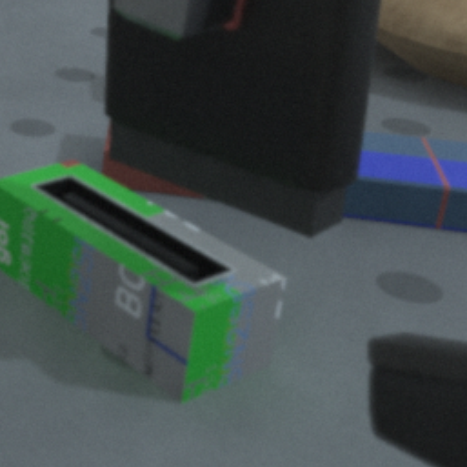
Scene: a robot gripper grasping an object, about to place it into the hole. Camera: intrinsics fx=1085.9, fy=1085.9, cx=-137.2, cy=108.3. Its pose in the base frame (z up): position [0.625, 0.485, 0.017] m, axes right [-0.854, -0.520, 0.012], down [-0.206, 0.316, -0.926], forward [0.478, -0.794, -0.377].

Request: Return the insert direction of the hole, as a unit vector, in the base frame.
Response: [0.00, 0.00, -1.00]

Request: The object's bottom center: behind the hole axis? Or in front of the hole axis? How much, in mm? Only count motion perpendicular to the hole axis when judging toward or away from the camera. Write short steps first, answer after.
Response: Bottom at [216, 189], hole at [126, 225]
Gap along the axis ≈ 10.2 mm
Pushed straight in, it lands at [207, 250]
Its miss has a component of 12.5 px toward the viewer
Scale that way ≈ 3.05 px/mm
Offset = 12.5 / 3.05 = 4.1 mm
Final answer: 4.1 mm in front

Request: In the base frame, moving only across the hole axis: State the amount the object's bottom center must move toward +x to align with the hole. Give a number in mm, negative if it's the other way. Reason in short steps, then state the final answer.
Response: Move to the right ≈ -12.2 mm, along [-0.97, -0.23, 0.00]
Move away from the viewer ≈ 4.1 mm, along [0.23, -0.97, 0.00]
x: -12.2 × -0.97 + 4.1 × 0.23 = 12.8 mm
Final answer: 12.8

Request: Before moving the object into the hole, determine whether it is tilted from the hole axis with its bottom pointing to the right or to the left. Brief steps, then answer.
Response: Bottom at [216, 189]
20 mm back along its center line: [227, 58]
If it were straight, that would be at [236, 59]
The difference has a component of 9.0 px to the left
At about 7.59 px/mm, that's 9.0 / 7.59 = 1.2 mm
Its top leans asin(1.2 / 20) = 3° that way, so its bottom points to the right
Final answer: right

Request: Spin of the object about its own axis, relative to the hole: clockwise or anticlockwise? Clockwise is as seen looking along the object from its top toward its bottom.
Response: anticlockwise

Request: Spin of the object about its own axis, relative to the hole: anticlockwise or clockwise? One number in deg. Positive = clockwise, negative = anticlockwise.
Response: -6

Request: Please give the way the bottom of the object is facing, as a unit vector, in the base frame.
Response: [-0.06, -0.01, -1.00]

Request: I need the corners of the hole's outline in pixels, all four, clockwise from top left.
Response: [34, 186], [70, 176], [233, 270], [194, 284]

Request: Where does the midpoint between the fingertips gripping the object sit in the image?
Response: [228, 8]

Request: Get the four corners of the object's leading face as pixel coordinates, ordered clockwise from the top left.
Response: [108, 159], [139, 147], [342, 223], [311, 239]

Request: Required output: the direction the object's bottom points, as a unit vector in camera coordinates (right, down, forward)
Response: [0.04, 0.93, 0.36]
